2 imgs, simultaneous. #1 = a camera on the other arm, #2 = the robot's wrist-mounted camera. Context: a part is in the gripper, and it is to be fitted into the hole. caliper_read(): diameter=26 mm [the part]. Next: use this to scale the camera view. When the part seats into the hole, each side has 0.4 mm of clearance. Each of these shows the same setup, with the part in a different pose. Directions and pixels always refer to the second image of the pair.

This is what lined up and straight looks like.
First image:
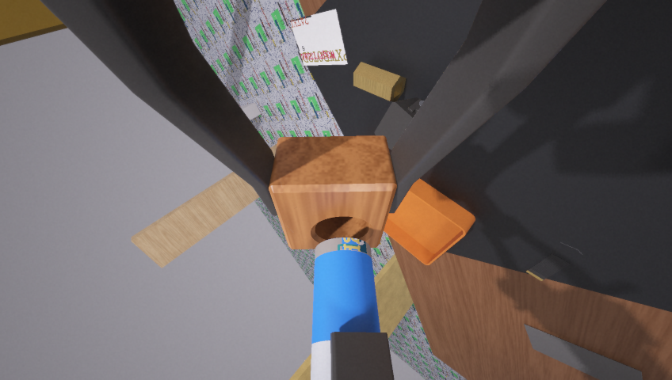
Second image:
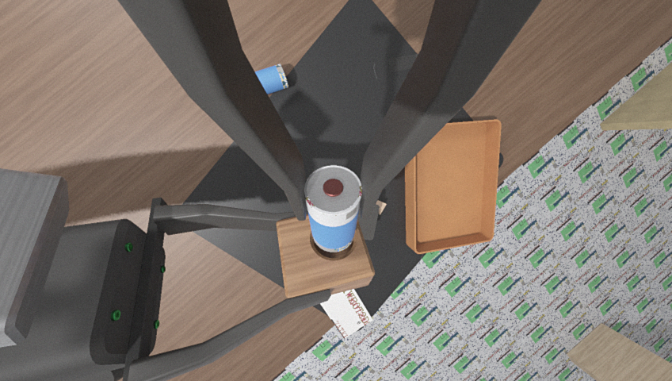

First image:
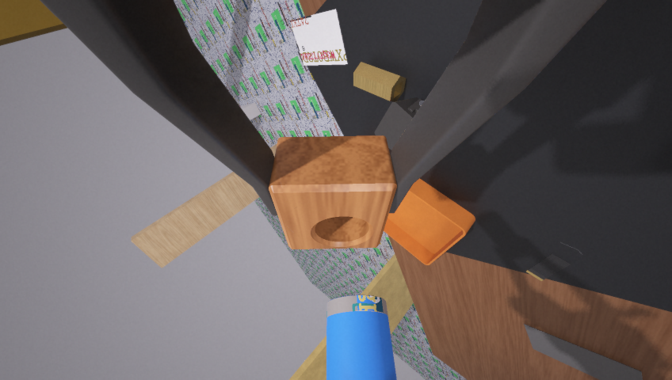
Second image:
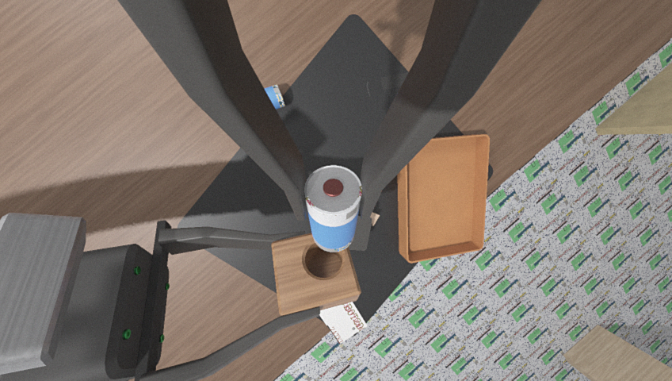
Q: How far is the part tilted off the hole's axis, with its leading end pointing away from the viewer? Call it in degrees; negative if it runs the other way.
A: 0
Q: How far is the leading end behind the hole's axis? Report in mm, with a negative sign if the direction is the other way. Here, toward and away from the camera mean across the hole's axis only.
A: 7
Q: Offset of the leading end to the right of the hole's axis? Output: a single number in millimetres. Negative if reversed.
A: 7
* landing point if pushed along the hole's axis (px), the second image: (333, 247)
